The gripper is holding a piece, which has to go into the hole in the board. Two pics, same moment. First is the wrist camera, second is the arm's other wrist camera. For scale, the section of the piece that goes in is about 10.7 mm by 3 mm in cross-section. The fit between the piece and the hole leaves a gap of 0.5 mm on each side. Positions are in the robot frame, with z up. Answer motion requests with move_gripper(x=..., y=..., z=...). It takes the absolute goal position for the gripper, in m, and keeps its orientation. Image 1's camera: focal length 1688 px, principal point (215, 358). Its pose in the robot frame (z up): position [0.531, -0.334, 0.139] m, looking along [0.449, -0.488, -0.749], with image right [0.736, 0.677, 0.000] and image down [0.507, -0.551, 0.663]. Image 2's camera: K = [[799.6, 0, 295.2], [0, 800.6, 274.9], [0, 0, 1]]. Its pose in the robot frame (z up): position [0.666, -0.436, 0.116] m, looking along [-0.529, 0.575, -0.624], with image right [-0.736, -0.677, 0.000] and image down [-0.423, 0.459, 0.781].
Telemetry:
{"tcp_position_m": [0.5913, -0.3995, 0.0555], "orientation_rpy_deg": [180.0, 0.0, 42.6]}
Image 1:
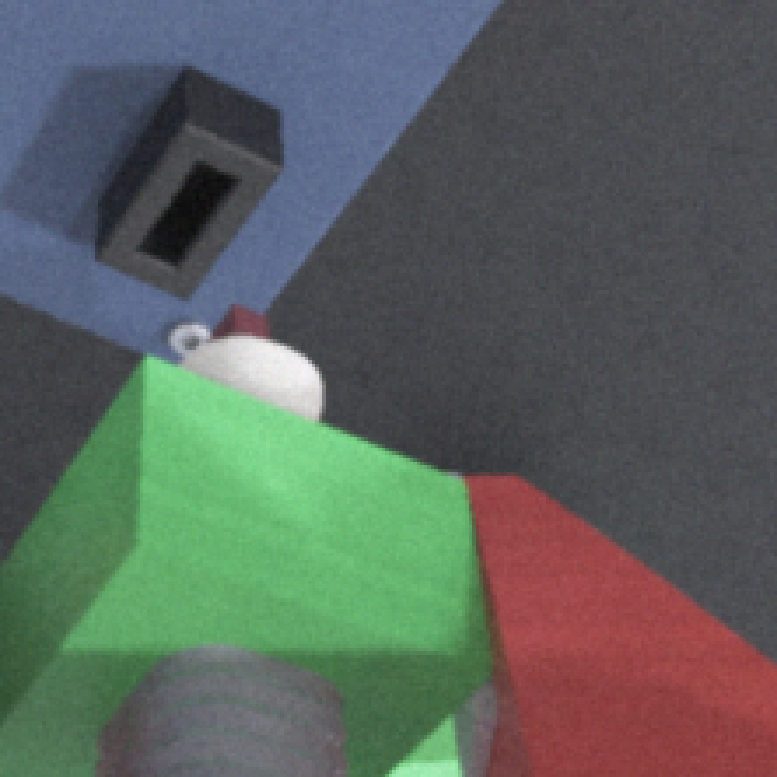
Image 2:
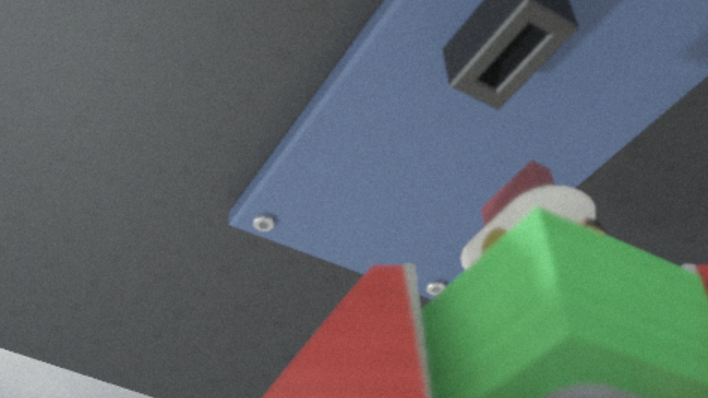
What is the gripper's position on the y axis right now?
-0.3995 m
